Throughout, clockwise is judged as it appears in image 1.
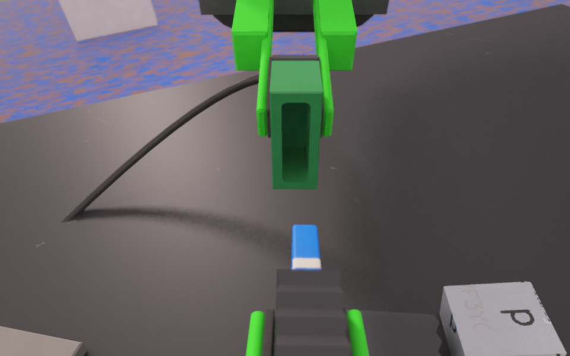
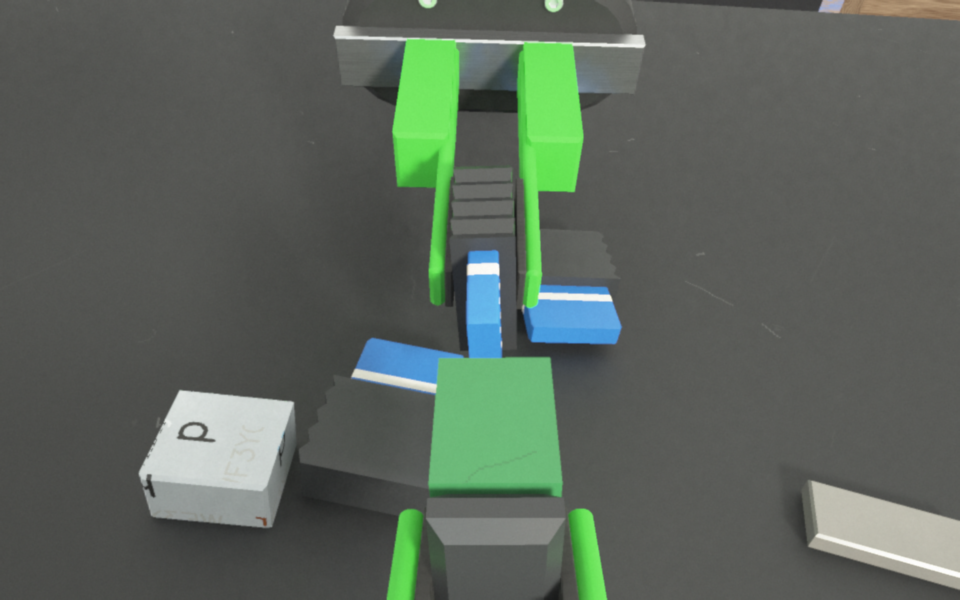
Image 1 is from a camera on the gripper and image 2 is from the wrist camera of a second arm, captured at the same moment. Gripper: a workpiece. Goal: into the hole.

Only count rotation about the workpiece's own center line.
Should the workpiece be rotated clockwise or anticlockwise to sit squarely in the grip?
anticlockwise
